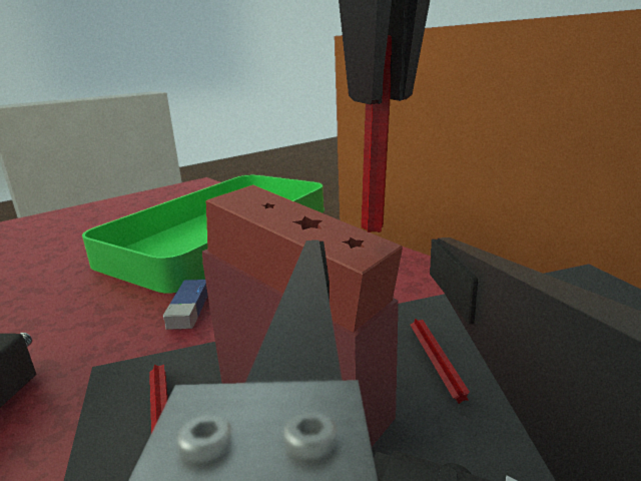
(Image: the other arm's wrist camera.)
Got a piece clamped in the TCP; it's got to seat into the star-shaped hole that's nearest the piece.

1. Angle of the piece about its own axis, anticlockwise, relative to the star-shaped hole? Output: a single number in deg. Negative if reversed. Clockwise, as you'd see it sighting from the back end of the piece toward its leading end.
-13
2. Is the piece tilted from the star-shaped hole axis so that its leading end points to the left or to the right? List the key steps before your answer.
Leading end at [372, 229]
50 mm back along its center line: [378, 108]
If it were straight, that would be at [391, 110]
The difference has a component of 13.2 px to the left
At about 2.65 px/mm, that's 13.2 / 2.65 = 5.0 mm
Its back end leans asin(5.0 / 50) = 6° that way, so its leading end points to the right
So: right
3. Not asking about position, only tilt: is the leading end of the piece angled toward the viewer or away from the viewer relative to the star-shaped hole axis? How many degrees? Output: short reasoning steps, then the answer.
If it were straight, the piece would be seen about 64° from end-on
It's seen about 70° from end-on
Its back end leans 70 - 64 = 6° away from the viewer, so its leading end points toward the viewer
So: toward, 6°
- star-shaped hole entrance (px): [354, 243]
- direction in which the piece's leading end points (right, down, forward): [0.00, 0.93, 0.37]
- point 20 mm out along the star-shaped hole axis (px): [360, 201]
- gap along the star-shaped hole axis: 8.5 mm
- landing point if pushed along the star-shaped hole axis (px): [369, 247]
